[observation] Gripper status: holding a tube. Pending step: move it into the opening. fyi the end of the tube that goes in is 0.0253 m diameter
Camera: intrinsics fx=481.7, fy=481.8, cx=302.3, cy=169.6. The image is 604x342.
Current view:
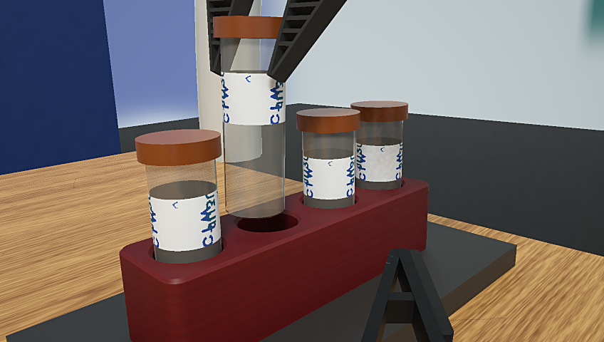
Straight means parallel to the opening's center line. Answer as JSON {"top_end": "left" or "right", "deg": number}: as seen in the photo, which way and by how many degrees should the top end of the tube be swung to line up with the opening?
{"top_end": "left", "deg": 2}
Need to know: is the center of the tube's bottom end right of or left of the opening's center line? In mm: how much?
5.2 mm left
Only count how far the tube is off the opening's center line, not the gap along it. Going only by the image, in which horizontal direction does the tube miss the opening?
Leftward
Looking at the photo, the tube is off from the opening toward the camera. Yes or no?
Yes
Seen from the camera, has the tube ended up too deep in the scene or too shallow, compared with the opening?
Too shallow
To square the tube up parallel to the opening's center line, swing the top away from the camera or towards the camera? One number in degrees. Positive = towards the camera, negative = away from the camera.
0
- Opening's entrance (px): [267, 219]
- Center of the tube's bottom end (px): [255, 209]
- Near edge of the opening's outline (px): [268, 231]
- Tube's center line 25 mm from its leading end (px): [254, 152]
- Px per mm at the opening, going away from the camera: 0.8
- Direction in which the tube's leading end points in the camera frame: [-0.01, 0.97, 0.25]
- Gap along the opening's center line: 7.0 mm
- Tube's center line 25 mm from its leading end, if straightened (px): [252, 152]
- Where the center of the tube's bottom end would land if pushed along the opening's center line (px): [255, 225]
